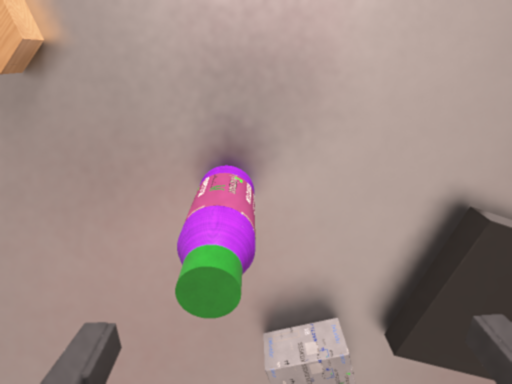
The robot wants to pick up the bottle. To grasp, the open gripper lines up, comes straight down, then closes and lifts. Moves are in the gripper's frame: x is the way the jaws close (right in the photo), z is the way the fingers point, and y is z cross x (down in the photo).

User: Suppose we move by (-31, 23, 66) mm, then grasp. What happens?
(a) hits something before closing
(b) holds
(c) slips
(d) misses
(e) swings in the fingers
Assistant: b

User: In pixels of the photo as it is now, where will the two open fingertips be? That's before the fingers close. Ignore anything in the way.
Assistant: (116, 260) and (309, 257)

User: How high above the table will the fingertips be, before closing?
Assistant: 86 mm
